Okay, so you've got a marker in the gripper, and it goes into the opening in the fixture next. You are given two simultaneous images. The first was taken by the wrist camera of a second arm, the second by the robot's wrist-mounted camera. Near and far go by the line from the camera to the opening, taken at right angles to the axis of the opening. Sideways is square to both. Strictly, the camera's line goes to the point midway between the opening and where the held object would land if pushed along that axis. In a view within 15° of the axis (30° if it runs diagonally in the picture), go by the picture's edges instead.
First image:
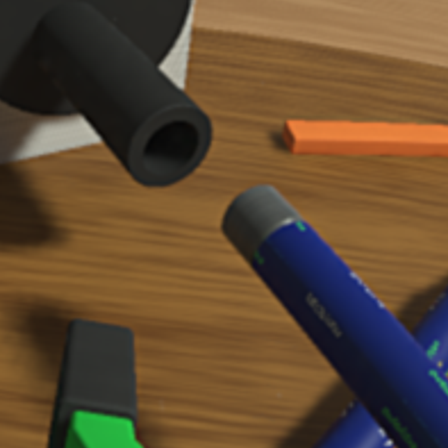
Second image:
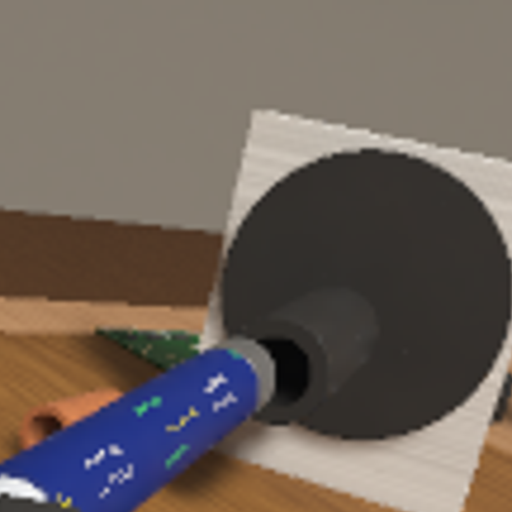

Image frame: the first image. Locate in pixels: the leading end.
(248, 211)
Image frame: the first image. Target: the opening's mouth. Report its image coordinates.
(171, 148)
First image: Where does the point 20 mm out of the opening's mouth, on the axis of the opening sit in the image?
(211, 192)
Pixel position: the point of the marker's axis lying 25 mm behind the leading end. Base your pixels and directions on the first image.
(313, 284)
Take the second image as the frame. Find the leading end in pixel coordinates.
(239, 375)
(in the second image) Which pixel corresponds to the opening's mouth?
(276, 372)
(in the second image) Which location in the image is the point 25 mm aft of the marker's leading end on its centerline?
(202, 400)
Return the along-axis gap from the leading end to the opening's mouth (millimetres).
35.2
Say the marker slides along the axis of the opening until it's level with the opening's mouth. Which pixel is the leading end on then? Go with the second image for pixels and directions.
(280, 348)
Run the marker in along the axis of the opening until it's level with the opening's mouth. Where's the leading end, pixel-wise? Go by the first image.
(172, 129)
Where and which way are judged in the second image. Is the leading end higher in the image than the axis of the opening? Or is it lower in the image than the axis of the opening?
Higher
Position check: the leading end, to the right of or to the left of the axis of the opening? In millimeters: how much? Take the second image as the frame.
0.8 mm right
